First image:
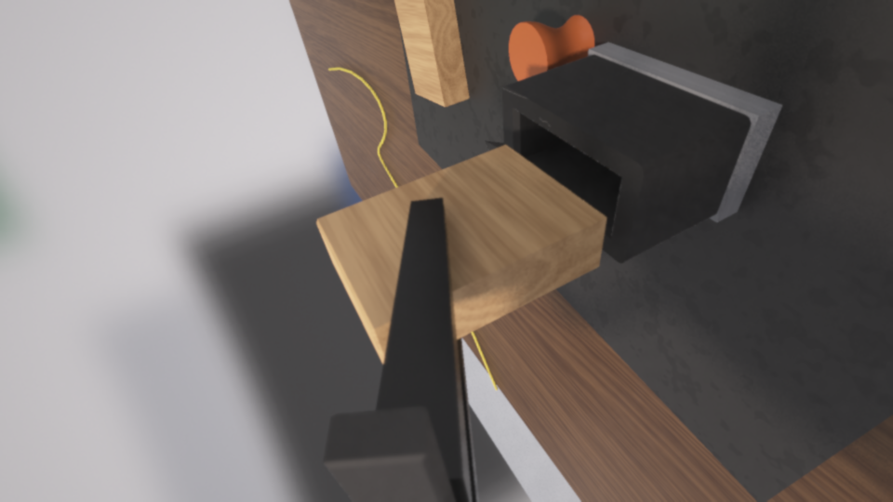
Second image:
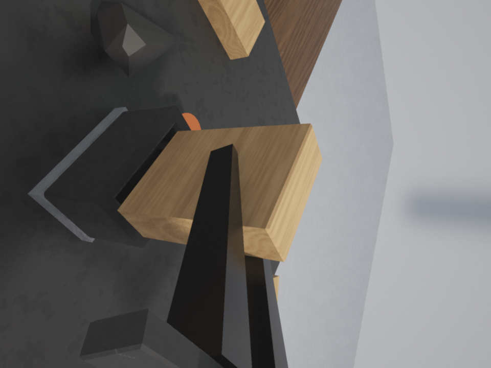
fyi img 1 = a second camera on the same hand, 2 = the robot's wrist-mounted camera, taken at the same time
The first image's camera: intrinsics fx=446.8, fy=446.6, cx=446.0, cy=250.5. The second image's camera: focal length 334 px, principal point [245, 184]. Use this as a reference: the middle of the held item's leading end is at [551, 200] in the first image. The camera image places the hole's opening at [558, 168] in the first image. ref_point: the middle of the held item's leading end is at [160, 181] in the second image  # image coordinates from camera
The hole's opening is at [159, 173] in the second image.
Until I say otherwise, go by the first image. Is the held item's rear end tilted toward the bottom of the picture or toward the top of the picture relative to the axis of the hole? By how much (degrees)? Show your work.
Leading end at [551, 200]
50 mm back along its center line: [418, 259]
If it were straight, that would be at [418, 259]
The difference has a component of 0.1 px toward the top of the picture
At about 3.23 px/mm, that's 0.1 / 3.23 = 0.0 mm
Its rear end leans asin(0.0 / 50) = 0° that way
Answer: 0°
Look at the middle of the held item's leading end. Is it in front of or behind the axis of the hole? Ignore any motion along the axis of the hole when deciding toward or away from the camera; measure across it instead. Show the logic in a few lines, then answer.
The first image: leading end at [551, 200], hole at [558, 168]
The second image: leading end at [160, 181], hole at [159, 173]
Let g be the gap along the axis, d the offset away from the first image's camera, and s the offset downward in the first image
s ≈ 8.9 mm
In the first image it looks 6.0 mm out along the axis: 0.85 g + 0.53 d - 0.02 s = 6.0
In the second image it looks 3.8 mm across the axis (down is positive): -1.0 d - 0.01 s = 3.8
Solving: g = 9.7 mm, d = -3.9 mm
Answer: in front
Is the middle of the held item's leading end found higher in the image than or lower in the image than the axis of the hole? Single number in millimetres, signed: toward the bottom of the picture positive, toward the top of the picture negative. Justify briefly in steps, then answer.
Leading end at [551, 200], hole at [558, 168]
Gap along the axis ≈ 9.8 mm
Pushed straight in, it lands at [574, 189]
Its miss has a component of 25.4 px toward the bottom of the picture
Scale that way ≈ 2.87 px/mm
Offset = 25.4 / 2.87 = 8.9 mm
Answer: 8.9
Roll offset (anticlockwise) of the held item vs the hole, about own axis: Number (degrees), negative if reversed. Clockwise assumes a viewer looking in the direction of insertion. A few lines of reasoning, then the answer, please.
Across its leading end, its midline runs from [550, 220] to [552, 177]
Matched to the hole, that would run from [549, 220] to [552, 178]
So it's rolled about 1° anticlockwise
Answer: 1
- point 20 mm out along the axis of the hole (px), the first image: [510, 189]
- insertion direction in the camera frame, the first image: [0.88, -0.40, 0.27]
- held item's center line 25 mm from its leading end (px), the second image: [199, 183]
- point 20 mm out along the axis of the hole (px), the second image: [188, 174]
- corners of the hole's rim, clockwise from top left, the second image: [175, 126], [192, 154], [142, 225], [117, 198]
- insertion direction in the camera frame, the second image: [-0.85, -0.04, 0.53]
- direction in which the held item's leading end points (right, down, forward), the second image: [-0.85, -0.04, 0.53]
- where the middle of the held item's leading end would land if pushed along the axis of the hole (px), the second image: [146, 180]
